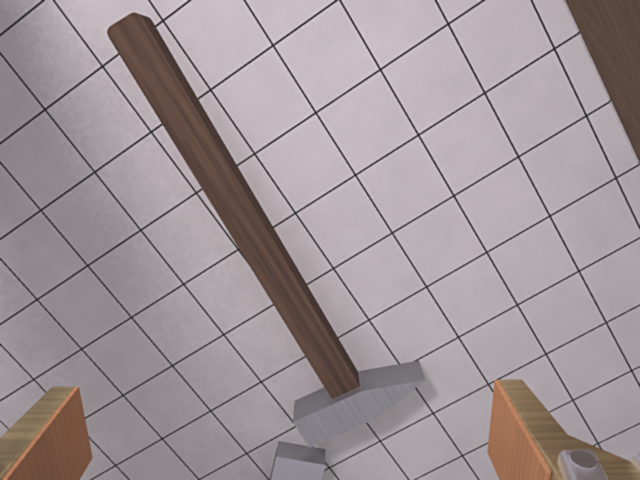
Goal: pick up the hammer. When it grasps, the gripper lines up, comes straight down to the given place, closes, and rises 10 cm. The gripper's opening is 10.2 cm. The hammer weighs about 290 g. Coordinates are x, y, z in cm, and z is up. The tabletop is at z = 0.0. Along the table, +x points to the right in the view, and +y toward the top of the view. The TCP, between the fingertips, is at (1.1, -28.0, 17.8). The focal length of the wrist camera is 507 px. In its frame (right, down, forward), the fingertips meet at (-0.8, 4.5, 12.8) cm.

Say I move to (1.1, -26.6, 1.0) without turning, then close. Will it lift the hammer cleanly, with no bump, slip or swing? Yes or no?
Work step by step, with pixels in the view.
Open fingertips: (214, 207) and (396, 203)
Their height above the table: 1.0 cm
Way in: a finger hits the hammer at (210, 191).
Answer: No

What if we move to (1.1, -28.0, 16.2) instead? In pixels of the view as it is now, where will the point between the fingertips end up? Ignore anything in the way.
(291, 383)

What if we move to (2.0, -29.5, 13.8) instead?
(321, 381)

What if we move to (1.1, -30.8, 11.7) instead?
(299, 378)

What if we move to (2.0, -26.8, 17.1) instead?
(320, 364)

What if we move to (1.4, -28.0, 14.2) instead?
(303, 347)
